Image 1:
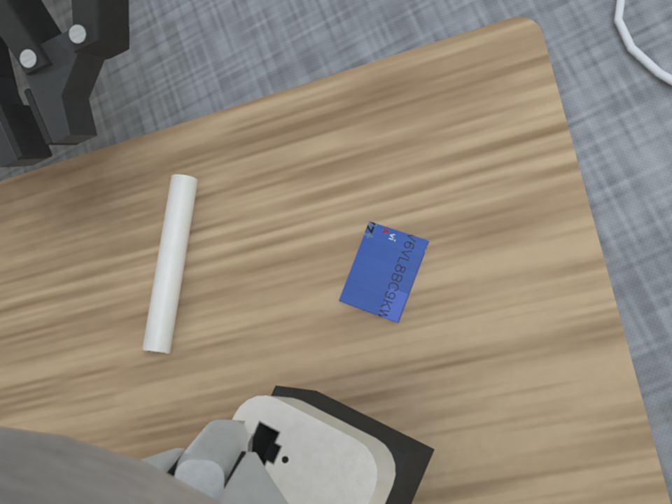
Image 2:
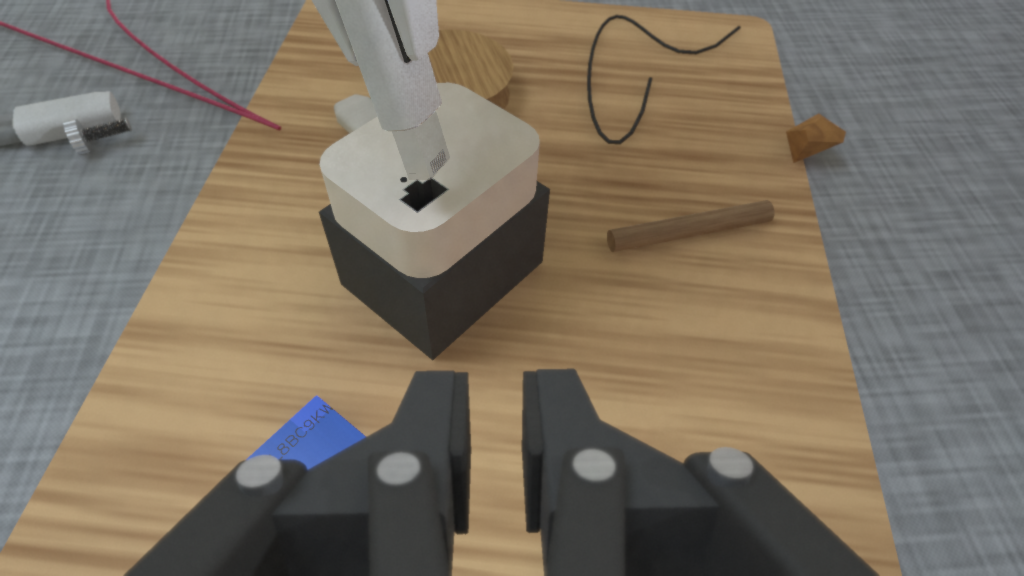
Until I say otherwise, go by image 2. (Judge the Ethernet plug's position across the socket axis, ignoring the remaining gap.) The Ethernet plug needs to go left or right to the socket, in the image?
Left

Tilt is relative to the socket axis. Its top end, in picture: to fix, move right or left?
right

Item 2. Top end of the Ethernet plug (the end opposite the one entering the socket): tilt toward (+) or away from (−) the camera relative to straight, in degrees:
-18°

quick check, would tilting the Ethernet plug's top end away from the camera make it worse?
yes

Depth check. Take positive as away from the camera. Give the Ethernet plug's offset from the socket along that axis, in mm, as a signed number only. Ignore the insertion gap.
-3

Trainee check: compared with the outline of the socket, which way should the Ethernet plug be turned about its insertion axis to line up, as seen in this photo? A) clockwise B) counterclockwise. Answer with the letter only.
A

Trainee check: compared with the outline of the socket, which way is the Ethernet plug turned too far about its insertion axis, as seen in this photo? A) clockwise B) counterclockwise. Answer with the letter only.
B
